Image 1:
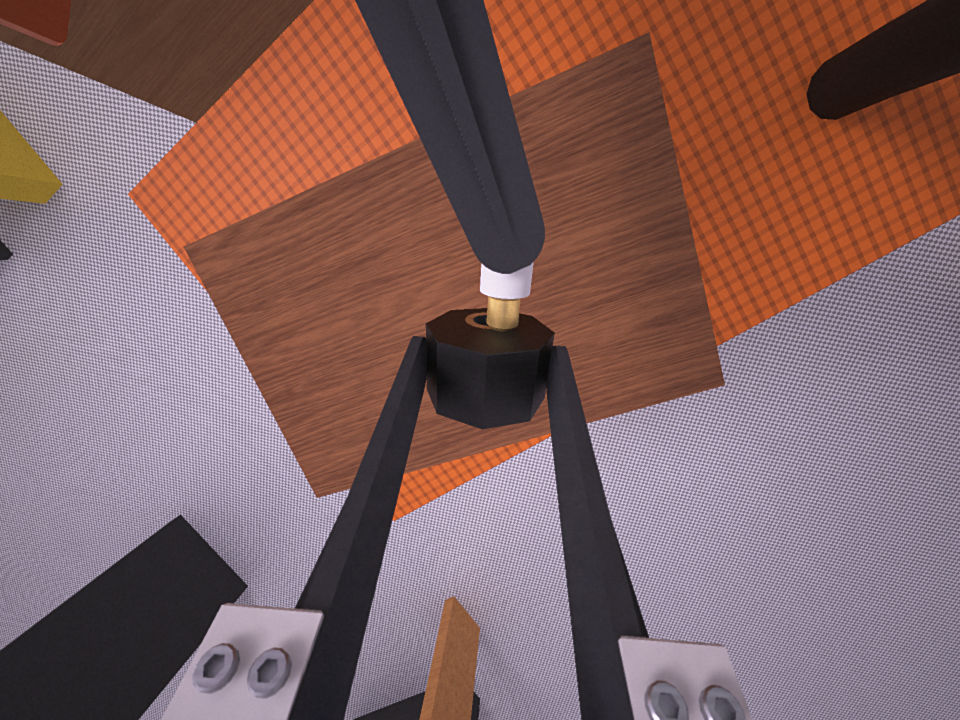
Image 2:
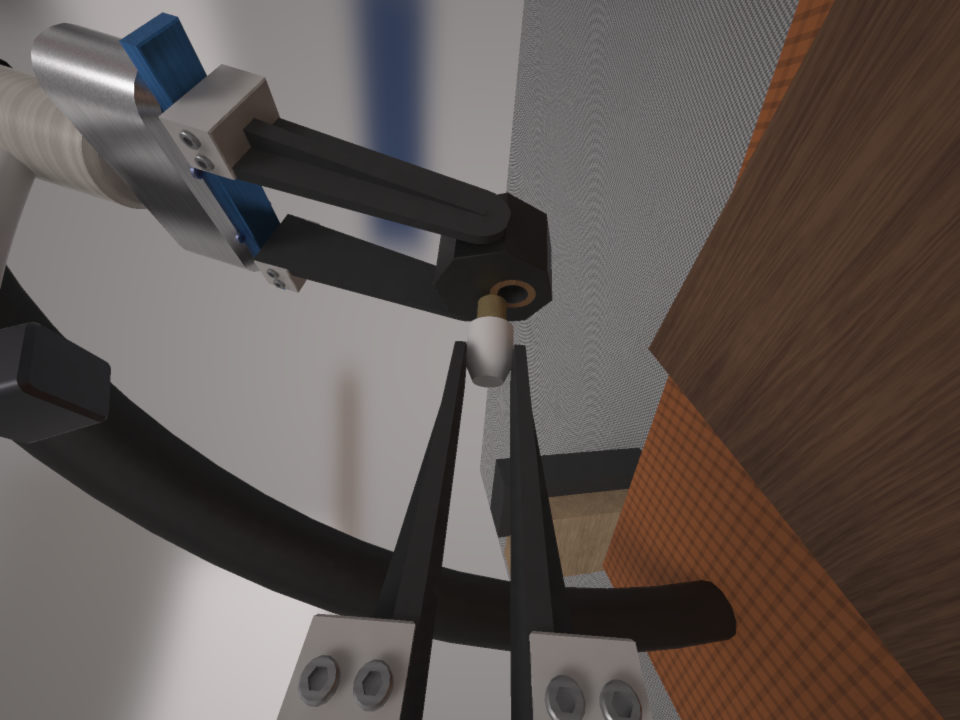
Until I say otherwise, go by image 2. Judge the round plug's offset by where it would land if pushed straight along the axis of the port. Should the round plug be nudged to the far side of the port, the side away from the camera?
No

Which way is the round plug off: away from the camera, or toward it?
away

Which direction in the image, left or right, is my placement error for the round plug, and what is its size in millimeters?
Left, 8.1 mm

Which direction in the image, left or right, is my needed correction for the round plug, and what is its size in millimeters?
Right, 8.1 mm

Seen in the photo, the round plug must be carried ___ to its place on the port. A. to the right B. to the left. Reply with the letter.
A
